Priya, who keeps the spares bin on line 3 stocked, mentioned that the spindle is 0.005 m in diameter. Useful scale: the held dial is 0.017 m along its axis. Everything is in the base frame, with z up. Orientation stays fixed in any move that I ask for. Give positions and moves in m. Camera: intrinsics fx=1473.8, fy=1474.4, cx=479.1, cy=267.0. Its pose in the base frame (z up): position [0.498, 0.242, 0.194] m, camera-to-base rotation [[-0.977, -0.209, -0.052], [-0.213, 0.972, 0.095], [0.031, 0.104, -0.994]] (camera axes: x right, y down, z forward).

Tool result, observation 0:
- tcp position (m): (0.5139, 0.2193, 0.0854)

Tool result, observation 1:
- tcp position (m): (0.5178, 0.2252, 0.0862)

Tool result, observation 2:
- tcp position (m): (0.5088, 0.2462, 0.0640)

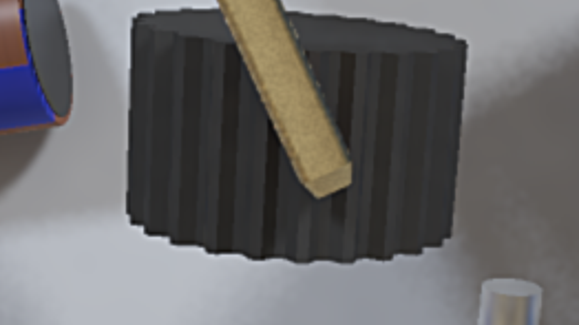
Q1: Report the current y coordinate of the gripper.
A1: 0.2462

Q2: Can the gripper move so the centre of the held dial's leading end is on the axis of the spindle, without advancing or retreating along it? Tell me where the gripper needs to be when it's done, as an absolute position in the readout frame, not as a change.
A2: (0.4893, 0.2454, 0.0742)
